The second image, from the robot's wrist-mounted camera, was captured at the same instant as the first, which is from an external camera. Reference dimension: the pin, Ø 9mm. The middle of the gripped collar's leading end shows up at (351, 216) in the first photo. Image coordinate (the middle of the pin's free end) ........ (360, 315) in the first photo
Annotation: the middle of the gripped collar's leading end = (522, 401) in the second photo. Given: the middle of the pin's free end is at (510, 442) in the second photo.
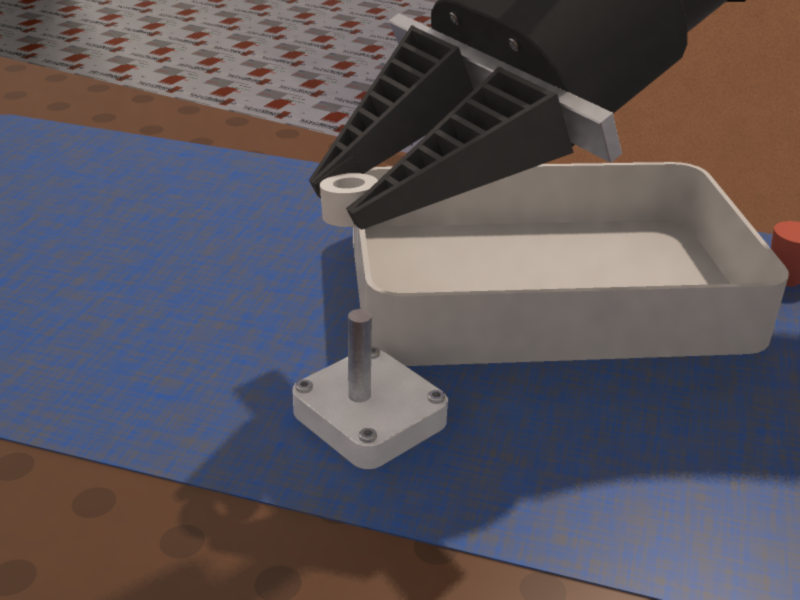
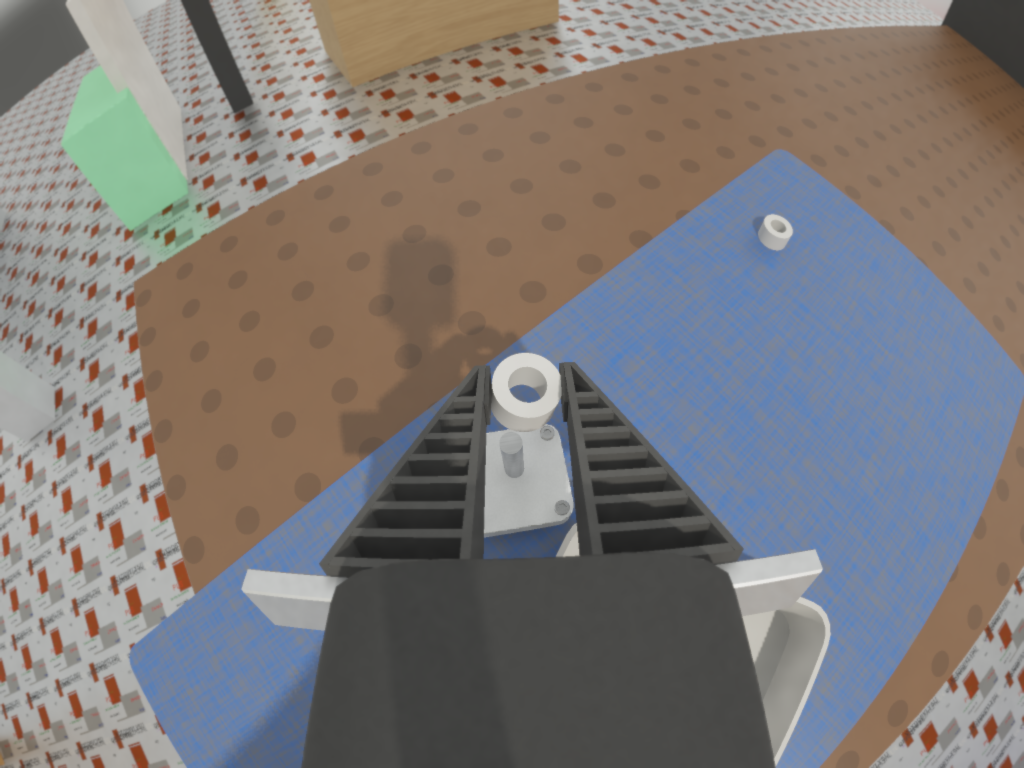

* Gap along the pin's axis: 39.8 mm
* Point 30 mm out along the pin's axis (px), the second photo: (507, 414)

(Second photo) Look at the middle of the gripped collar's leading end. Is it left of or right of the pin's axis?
Right

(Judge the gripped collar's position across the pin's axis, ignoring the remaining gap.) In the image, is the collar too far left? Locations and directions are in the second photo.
No
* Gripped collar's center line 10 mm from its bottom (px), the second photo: (526, 388)
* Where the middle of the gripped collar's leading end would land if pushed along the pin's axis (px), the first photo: (351, 309)
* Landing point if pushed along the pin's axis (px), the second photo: (524, 441)

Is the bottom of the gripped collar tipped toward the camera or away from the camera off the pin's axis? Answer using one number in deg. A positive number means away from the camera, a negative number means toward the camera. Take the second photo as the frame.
1
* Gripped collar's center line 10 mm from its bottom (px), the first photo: (349, 190)
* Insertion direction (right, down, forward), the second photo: [0.04, 0.42, 0.91]
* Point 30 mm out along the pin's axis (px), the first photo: (360, 246)
